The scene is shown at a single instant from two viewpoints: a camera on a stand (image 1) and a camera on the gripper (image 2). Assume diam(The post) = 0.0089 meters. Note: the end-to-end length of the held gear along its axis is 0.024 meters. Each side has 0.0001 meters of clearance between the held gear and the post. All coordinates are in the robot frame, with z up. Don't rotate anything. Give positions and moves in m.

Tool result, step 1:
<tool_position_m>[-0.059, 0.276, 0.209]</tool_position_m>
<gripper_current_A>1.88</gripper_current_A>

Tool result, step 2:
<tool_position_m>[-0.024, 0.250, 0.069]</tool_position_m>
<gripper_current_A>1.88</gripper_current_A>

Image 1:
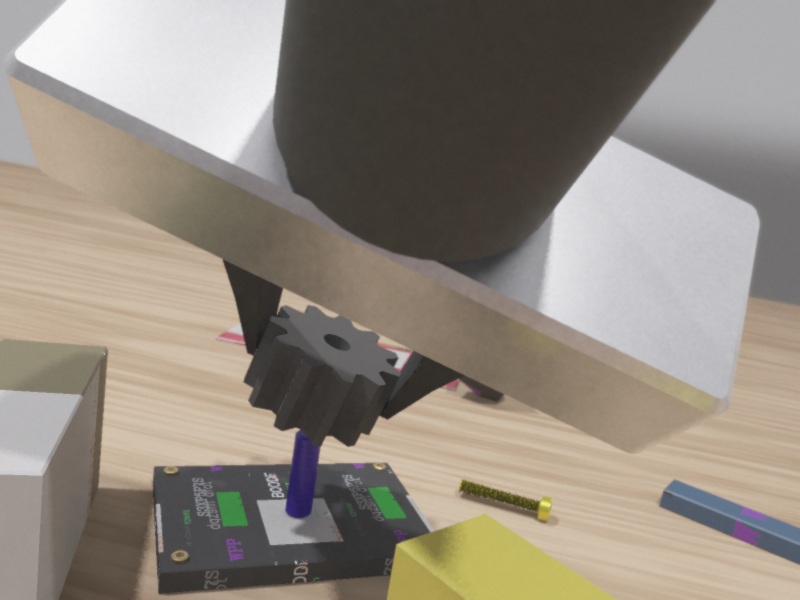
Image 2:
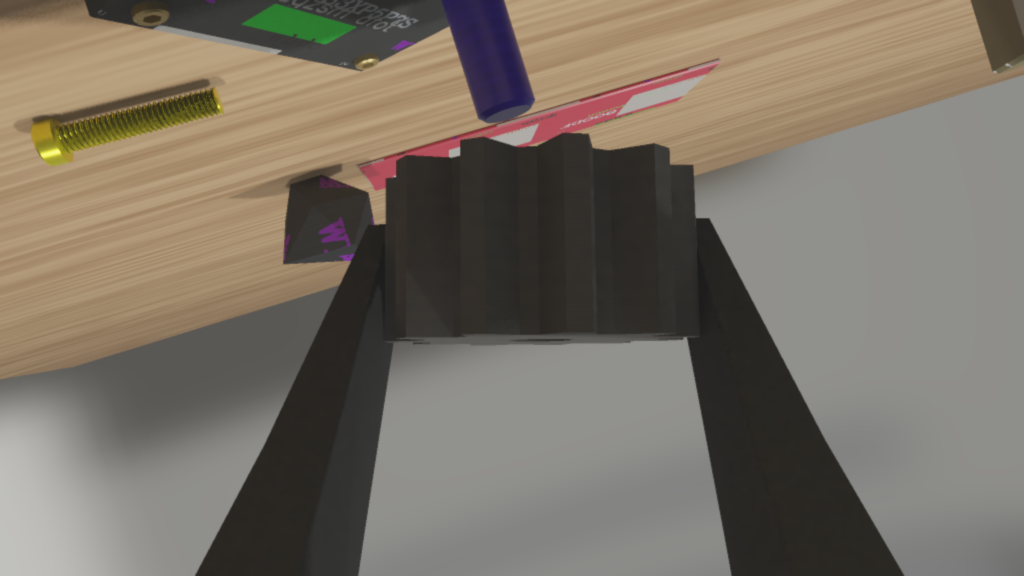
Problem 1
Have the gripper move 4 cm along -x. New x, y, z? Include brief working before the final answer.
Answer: Now at [-0.024, 0.250, 0.069]
Move by [-0.040, 0.000, 0.000]
x: -0.024 - 0.040 = -0.064
y: 0.250 + 0.000 = 0.250
z: 0.069 + 0.000 = 0.069
=> [-0.064, 0.250, 0.069]
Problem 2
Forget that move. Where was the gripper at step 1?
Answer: [-0.059, 0.276, 0.209]
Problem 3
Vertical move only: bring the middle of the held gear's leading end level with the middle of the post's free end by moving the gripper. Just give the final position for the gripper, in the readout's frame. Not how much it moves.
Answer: [-0.024, 0.250, 0.059]
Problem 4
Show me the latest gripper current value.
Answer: 1.88 A
